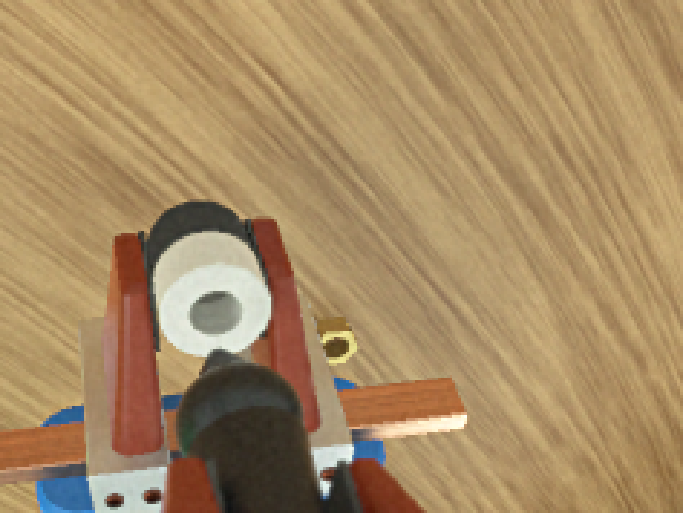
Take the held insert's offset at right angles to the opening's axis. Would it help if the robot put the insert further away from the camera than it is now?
No

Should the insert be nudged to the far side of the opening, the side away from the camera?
No

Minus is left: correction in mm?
1.5 mm

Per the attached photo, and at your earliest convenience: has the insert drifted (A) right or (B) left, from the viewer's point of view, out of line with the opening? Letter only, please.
B

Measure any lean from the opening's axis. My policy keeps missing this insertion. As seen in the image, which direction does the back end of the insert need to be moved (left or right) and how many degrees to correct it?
Left, 3 degrees
